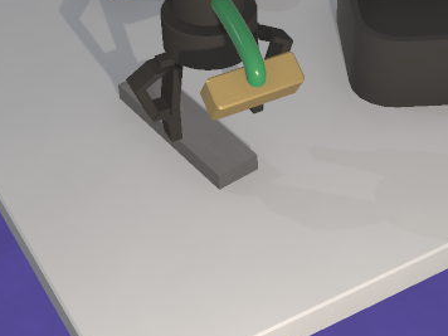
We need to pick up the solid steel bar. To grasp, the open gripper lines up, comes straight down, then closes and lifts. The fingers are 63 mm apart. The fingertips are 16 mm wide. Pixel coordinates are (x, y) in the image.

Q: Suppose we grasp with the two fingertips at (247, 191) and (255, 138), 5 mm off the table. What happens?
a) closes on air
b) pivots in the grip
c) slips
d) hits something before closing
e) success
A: c
